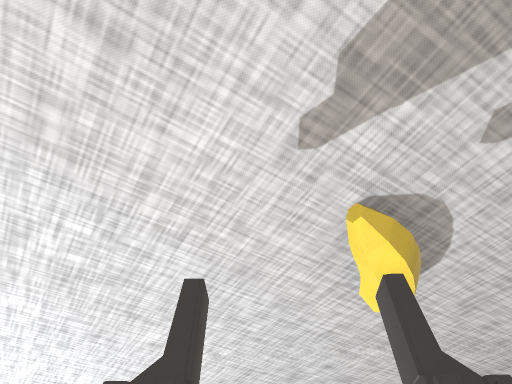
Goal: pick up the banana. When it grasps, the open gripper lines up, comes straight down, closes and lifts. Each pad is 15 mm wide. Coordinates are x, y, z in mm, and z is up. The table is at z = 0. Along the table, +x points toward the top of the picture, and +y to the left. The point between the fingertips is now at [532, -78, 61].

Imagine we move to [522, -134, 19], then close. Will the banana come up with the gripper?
No

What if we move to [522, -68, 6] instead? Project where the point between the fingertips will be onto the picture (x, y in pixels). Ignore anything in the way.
[262, 210]

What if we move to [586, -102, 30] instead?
[363, 124]

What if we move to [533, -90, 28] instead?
[311, 224]

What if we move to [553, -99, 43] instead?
[346, 216]

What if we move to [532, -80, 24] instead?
[289, 221]

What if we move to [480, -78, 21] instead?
[280, 280]

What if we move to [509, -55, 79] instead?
[233, 360]
